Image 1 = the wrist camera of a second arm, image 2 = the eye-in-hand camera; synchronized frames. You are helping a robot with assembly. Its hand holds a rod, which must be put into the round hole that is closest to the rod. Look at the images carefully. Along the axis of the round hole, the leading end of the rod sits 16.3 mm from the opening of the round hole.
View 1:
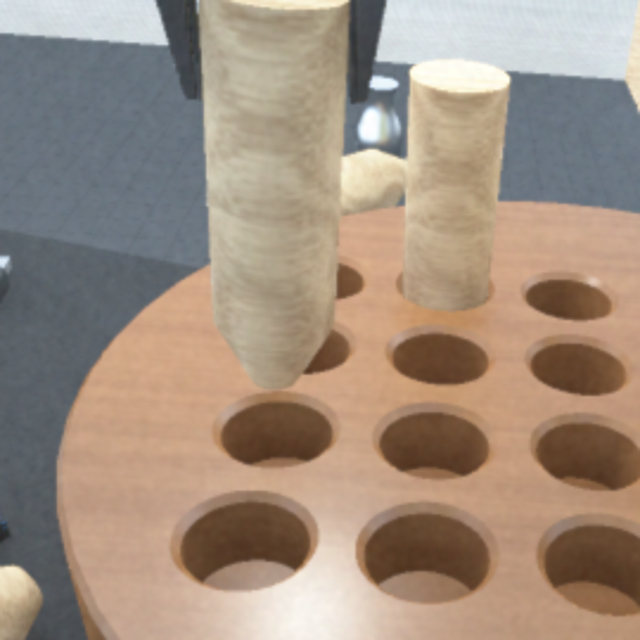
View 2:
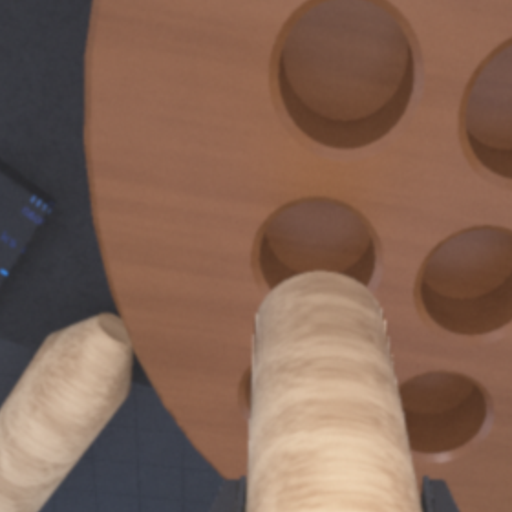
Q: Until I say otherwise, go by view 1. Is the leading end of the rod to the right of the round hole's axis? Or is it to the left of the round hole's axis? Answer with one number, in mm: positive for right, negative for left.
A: 0.2
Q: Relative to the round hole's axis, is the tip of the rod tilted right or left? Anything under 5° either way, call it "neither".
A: neither
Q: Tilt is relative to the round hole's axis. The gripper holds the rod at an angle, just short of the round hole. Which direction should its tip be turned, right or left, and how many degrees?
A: Right, 3.0 degrees
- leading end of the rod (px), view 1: [274, 376]
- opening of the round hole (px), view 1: [276, 427]
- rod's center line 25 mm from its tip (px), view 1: [274, 288]
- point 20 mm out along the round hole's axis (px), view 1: [272, 364]
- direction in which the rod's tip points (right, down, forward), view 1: [-0.13, 0.77, 0.62]
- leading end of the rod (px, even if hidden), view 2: [317, 295]
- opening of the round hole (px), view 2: [317, 263]
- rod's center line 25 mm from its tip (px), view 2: [321, 352]
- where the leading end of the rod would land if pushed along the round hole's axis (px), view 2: [318, 263]
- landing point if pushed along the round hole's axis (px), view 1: [277, 427]
